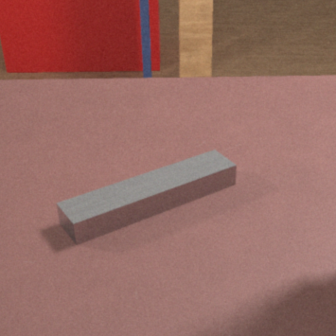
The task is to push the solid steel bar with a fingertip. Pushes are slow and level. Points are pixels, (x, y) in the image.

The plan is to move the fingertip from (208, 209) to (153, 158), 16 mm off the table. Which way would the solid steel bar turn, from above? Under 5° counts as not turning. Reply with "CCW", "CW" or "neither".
CCW
